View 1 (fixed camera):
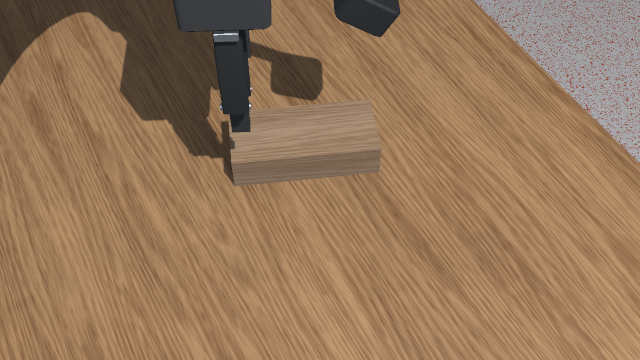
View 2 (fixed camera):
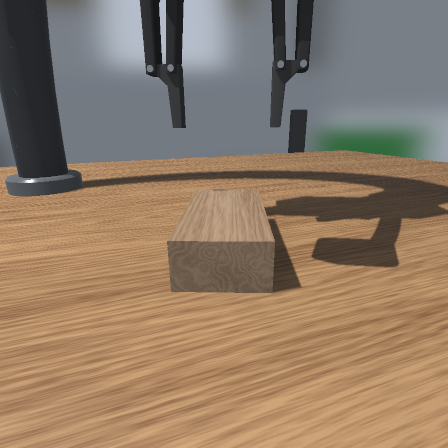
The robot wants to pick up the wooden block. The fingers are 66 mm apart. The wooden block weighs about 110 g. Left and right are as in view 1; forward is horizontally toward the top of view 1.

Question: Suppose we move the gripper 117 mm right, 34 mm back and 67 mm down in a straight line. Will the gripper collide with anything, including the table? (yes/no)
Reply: yes
